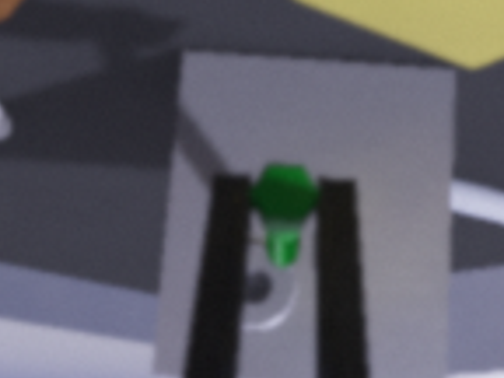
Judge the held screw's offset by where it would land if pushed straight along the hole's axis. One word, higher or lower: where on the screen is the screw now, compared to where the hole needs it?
higher
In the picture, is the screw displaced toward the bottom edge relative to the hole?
No
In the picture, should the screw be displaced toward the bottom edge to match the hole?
Yes
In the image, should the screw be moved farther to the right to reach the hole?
No
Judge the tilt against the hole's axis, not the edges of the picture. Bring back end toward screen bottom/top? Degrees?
Toward screen bottom, 3°
